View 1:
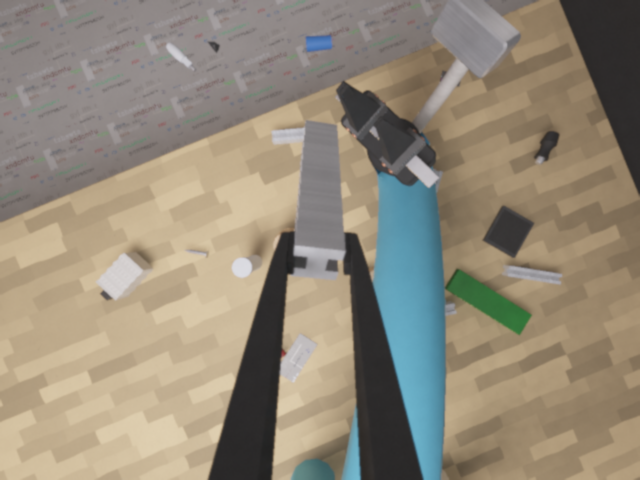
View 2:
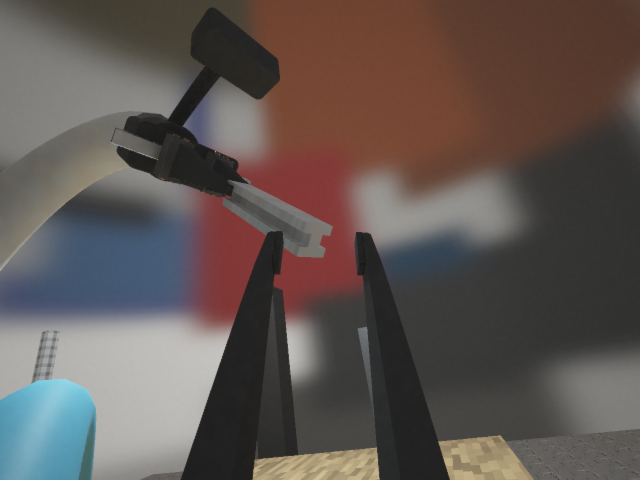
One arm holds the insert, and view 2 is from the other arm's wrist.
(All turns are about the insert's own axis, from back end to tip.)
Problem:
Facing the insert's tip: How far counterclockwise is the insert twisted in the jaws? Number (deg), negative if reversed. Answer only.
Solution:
8
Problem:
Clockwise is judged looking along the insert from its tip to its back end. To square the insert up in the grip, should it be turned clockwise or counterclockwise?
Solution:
Clockwise
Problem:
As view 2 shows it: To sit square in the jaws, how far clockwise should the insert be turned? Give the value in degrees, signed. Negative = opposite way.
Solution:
8
